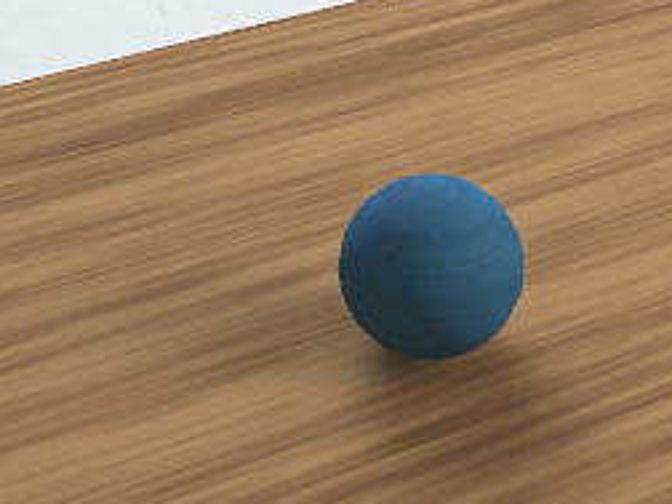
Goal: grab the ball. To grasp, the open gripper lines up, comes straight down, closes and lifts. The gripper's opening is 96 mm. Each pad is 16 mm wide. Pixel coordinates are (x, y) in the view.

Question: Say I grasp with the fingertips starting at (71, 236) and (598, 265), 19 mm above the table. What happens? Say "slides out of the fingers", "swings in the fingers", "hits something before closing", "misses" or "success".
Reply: success
